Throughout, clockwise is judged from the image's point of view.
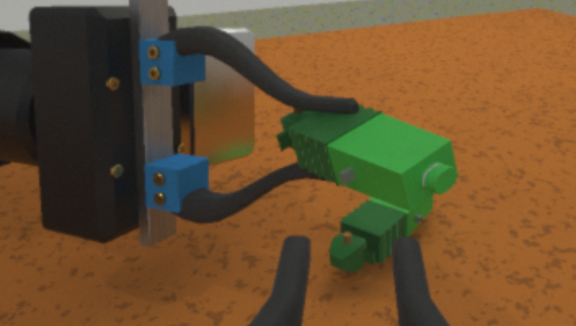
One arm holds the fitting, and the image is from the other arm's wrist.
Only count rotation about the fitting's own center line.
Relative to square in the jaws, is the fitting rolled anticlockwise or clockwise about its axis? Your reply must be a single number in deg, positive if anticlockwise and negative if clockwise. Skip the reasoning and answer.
19
